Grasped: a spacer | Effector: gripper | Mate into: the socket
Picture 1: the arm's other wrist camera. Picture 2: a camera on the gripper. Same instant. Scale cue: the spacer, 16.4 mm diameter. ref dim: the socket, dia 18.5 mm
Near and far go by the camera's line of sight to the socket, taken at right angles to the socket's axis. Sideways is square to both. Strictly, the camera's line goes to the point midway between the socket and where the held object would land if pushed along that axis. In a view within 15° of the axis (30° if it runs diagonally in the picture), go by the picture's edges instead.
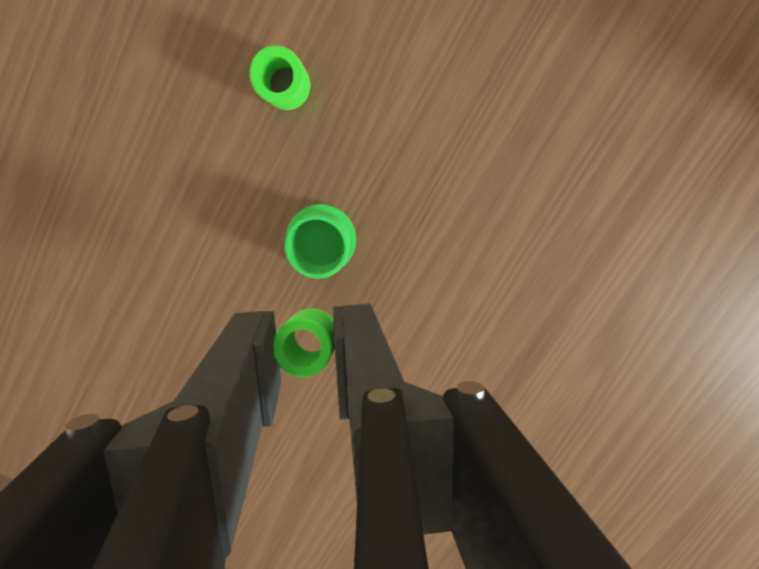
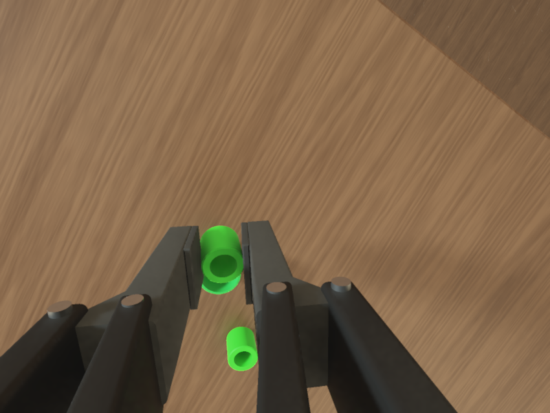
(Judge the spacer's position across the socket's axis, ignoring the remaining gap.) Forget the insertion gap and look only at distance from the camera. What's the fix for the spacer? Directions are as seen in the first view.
Move it toward the camera.
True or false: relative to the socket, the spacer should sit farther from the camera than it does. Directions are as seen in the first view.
False
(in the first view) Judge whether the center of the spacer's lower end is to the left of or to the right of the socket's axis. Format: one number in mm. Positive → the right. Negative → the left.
9
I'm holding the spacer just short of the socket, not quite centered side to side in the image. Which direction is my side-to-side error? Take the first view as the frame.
Rightward.
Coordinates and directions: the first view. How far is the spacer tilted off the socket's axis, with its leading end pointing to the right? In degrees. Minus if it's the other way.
5.9
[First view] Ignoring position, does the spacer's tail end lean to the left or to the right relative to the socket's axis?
left
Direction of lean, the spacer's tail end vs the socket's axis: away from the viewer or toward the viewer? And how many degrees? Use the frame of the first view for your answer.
6.8 degrees toward
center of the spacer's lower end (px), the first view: (312, 334)
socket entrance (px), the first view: (316, 247)
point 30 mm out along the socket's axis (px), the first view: (306, 266)
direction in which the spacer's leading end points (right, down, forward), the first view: [0.02, -0.10, 0.99]
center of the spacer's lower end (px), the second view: (219, 242)
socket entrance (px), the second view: (219, 275)
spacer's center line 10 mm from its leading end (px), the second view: (221, 255)
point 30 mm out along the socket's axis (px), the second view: (221, 310)
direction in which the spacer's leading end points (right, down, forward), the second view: [-0.23, -0.42, 0.88]
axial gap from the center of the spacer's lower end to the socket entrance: 17 mm
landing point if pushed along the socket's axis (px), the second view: (218, 229)
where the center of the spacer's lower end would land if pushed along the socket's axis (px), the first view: (317, 317)
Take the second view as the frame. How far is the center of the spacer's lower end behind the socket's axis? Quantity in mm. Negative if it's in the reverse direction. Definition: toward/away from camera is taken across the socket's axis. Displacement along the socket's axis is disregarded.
-24
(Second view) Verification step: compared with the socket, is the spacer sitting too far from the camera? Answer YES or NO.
NO
